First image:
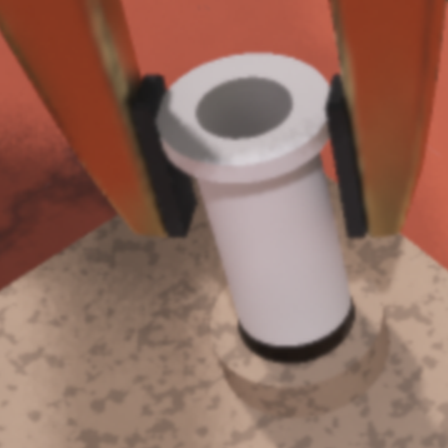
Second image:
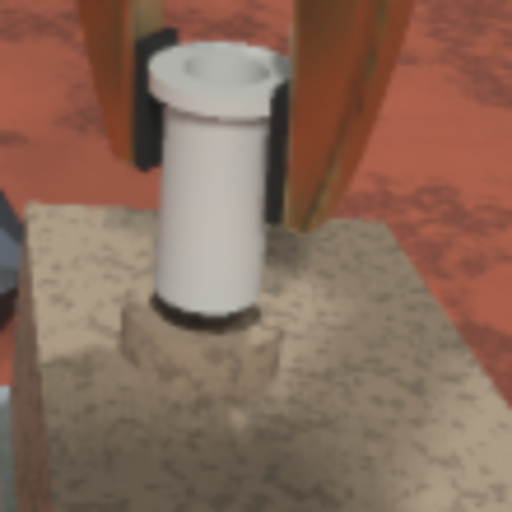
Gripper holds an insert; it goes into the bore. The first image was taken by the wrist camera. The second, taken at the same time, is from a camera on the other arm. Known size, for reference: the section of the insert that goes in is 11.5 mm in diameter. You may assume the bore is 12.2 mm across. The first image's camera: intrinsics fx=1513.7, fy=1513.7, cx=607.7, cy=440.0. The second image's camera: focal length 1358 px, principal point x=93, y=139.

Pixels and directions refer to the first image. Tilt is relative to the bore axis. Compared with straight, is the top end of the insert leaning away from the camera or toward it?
Away
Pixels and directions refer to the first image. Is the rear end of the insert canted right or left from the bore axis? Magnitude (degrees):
1° right
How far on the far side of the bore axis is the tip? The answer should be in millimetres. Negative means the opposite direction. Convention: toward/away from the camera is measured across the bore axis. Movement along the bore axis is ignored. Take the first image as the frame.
0
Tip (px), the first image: x=294, y=304
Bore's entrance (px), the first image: x=296, y=317
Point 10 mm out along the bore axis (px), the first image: x=278, y=253
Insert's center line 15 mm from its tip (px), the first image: x=266, y=193
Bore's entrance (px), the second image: x=204, y=306
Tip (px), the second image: x=206, y=285
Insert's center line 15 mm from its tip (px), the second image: x=218, y=161
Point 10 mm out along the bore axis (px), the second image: x=216, y=223
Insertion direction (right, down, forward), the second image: [-0.09, 0.93, 0.36]
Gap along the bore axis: 2 mm
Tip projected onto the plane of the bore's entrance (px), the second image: x=204, y=305
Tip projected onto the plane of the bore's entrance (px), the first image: x=298, y=318
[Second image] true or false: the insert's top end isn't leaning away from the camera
true
